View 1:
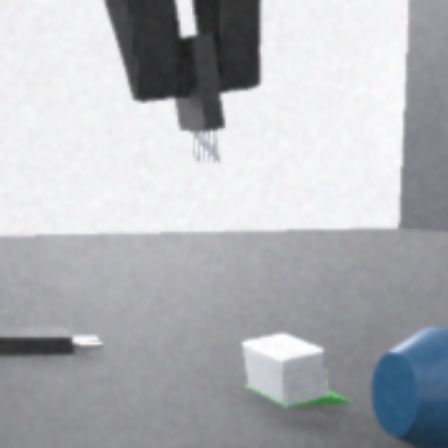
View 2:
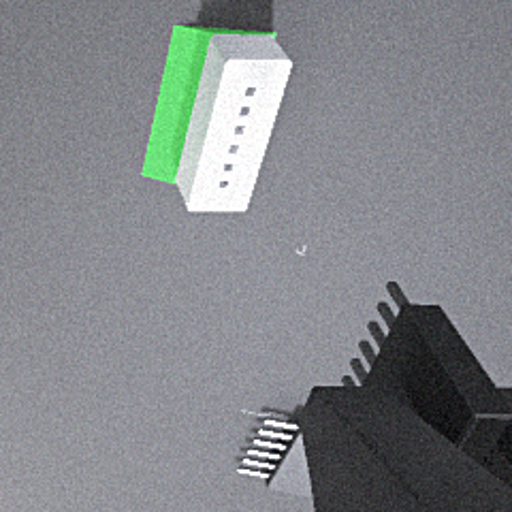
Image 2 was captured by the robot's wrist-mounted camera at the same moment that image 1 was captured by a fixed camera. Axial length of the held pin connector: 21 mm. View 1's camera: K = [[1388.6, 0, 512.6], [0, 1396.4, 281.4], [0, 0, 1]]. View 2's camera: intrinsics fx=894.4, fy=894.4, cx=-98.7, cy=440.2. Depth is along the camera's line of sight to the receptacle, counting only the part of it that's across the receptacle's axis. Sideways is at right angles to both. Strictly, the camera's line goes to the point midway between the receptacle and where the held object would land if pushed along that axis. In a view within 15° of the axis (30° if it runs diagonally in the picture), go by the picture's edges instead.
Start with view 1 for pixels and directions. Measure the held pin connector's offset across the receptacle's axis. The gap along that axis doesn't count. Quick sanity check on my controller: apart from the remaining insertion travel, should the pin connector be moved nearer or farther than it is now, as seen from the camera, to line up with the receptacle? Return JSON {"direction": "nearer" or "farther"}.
{"direction": "nearer"}
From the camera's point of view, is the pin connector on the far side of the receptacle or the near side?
The far side
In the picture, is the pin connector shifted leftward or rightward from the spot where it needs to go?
It's shifted leftward.
